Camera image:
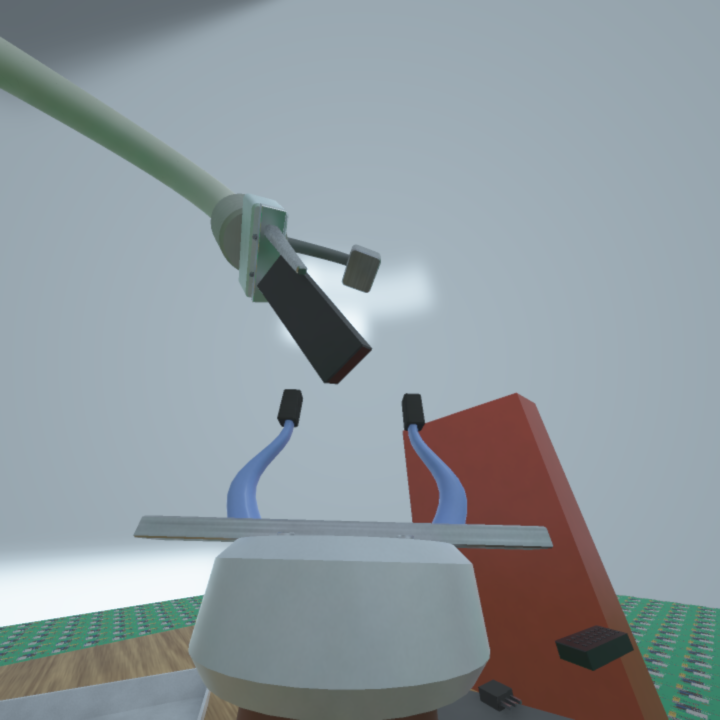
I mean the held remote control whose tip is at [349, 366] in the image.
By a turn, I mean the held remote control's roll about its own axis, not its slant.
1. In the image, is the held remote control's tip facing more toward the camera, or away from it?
toward

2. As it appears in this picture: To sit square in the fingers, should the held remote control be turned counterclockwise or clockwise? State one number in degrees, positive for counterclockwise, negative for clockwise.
28

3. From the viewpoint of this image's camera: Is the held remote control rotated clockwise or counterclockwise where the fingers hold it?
clockwise

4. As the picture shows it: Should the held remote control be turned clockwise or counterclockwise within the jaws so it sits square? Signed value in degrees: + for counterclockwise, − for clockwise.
28

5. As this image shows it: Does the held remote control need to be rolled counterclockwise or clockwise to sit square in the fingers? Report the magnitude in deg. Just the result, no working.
28° counterclockwise
